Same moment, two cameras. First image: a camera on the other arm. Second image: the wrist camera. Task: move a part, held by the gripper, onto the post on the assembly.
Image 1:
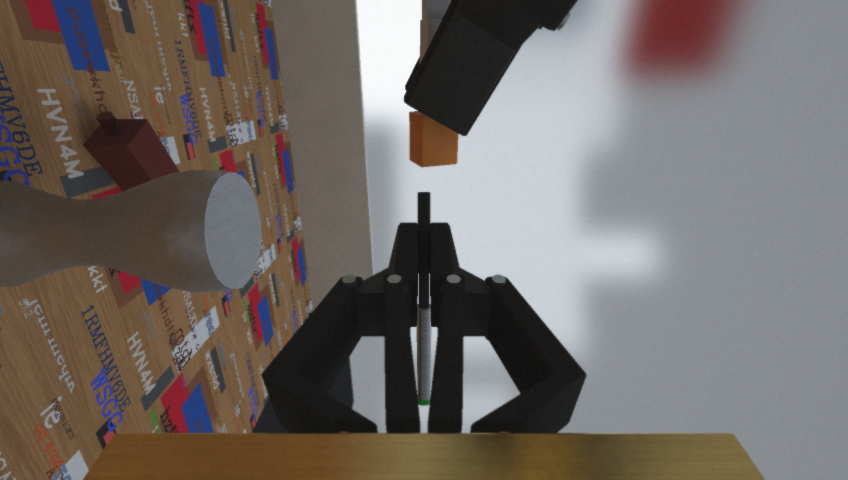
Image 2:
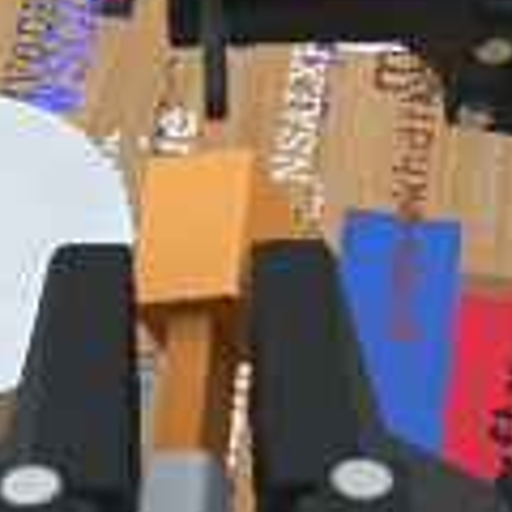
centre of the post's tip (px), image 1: (423, 193)
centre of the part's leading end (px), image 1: (432, 162)
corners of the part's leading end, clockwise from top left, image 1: (408, 160), (443, 157), (458, 164), (421, 167)
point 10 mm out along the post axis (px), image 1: (423, 169)
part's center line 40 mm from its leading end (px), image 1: (435, 40)
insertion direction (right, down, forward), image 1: [0.00, 0.84, 0.54]
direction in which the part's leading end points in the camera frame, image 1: [-0.01, 0.91, 0.42]
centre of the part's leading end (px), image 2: (222, 189)
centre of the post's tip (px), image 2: (216, 109)
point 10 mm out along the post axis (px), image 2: (220, 184)
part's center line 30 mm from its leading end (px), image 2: (192, 444)
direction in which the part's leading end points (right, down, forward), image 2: [0.11, -0.88, 0.45]
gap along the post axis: 1.27 cm
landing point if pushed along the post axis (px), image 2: (218, 92)
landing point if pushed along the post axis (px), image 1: (432, 193)

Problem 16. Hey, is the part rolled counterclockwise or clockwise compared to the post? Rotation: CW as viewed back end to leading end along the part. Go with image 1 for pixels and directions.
counterclockwise

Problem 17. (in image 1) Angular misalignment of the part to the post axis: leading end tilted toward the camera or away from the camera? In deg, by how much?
toward, 8 degrees

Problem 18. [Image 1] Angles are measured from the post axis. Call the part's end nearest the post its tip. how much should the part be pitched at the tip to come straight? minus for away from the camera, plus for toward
-8°

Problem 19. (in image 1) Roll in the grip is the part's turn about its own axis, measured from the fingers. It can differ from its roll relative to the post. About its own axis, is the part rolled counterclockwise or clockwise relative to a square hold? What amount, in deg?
counterclockwise, 22 degrees

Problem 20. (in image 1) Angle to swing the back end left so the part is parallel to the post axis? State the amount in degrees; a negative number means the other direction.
0

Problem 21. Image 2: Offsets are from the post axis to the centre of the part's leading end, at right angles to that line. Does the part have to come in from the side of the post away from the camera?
No

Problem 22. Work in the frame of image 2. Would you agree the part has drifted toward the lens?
Yes
